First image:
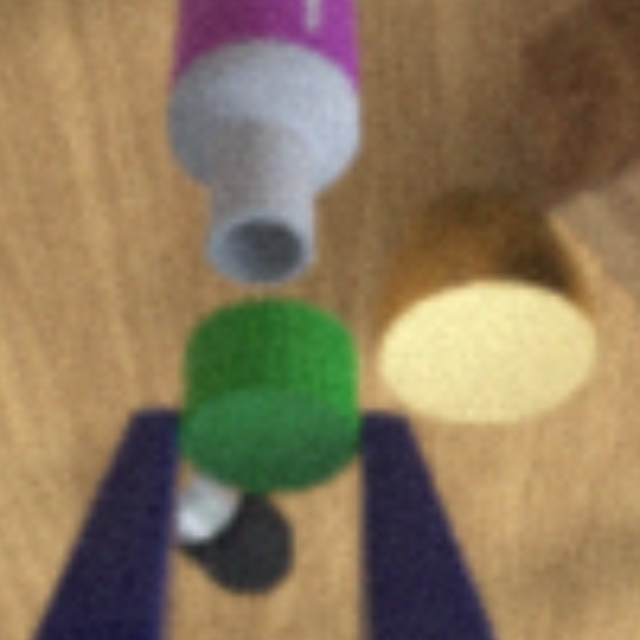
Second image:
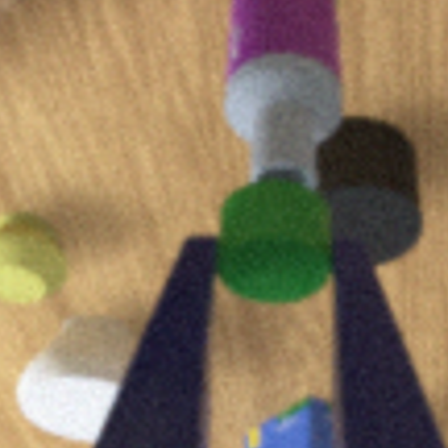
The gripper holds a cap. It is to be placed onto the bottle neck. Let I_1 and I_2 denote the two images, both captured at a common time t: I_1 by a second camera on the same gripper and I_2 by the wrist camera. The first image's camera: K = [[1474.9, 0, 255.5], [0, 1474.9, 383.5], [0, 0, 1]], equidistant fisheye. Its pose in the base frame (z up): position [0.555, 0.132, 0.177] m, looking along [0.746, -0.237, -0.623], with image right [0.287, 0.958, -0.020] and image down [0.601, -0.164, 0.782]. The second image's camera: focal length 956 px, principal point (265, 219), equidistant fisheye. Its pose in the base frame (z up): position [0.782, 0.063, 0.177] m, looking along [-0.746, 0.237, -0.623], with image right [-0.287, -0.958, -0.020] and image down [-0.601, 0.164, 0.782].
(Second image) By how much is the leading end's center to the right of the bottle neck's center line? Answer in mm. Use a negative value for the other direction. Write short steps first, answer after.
Leading end at (275, 215), bottle neck at (283, 185)
Gap along the axis ≈ 10.4 mm
Pushed straight on, it lands at (275, 167)
Its miss has a component of 7.5 px to the left
Scale that way ≈ 5.85 px/mm
Offset = 7.5 / 5.85 = 1.3 mm
Final answer: -1.3
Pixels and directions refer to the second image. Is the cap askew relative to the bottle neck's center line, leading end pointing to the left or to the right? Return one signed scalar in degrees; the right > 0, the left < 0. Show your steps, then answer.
Leading end at (275, 215)
10 mm back along its center line: (274, 265)
If it were straight, that would be at (274, 265)
The difference has a component of 0.0 px to the right
At about 6.43 px/mm, that's 0.0 / 6.43 = 0.0 mm
Its back end leans asin(0.0 / 10) = 0° that way
Final answer: 0
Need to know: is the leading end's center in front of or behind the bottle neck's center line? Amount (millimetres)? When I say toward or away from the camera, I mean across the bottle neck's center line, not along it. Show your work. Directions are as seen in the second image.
The second image: leading end at (275, 215), bottle neck at (283, 185)
The first image: leading end at (270, 355), bottle neck at (260, 250)
Let g be the gap along the axis, d the offset away from the second image's camera, and s the offset to the right in the second image
s ≈ -1.3 mm
In the second image it looks 4.9 mm out along the axis: 0.76 g + 0.65 d = 4.9
In the first image it looks 10.7 mm out along the axis: 0.72 g - 0.69 d + 0.01 s = 10.7
Solving: g = 10.4 mm, d = -4.6 mm
Final answer: In front, 4.6 mm
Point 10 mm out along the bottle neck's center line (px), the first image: (258, 322)
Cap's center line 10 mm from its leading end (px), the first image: (269, 432)
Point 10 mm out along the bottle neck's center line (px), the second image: (282, 230)
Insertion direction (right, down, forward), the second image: [0.02, -0.78, 0.62]
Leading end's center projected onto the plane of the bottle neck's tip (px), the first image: (272, 280)
